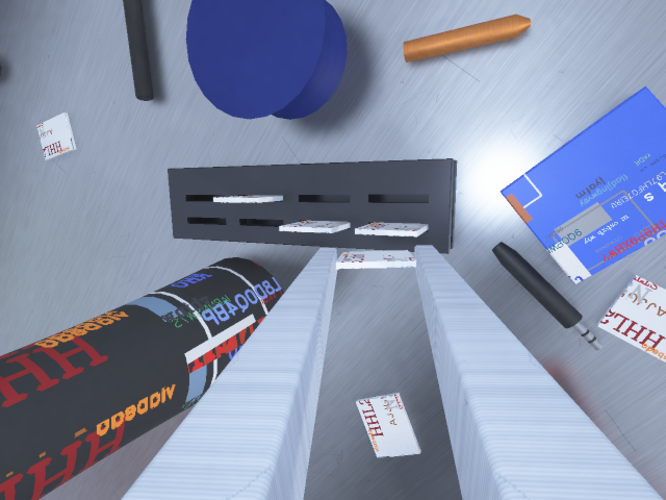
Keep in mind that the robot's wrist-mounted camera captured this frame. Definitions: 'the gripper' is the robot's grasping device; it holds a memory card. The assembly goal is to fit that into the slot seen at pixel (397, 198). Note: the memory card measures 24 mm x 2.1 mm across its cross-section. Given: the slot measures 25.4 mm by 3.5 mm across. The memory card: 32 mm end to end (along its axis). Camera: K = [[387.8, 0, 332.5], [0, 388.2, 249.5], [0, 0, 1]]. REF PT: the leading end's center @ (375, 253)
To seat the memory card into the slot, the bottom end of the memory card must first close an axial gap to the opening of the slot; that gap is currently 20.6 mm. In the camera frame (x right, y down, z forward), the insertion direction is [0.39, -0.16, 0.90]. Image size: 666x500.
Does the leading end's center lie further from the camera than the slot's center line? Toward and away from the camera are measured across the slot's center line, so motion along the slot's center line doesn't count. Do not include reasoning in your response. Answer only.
Yes

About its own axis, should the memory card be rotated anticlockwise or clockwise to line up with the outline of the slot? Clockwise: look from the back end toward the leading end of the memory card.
Clockwise

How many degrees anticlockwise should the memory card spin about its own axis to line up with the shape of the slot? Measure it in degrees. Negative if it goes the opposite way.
-2

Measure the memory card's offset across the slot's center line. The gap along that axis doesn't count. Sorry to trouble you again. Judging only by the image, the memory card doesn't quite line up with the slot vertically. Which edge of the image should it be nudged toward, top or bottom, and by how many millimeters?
Top, 17.1 mm

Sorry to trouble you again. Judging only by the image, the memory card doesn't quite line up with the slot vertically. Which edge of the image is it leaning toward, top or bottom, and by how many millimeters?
Bottom, 17.1 mm

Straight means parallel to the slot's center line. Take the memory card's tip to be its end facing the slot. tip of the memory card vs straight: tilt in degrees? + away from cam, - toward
+18°

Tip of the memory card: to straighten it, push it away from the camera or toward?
Toward
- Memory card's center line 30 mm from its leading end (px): (375, 263)
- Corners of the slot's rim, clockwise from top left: (368, 194), (429, 194), (428, 203), (368, 202)
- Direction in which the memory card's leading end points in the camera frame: [0.11, -0.09, 0.99]
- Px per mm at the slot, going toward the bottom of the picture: 2.4
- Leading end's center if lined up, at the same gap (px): (383, 201)
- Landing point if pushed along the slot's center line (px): (389, 245)
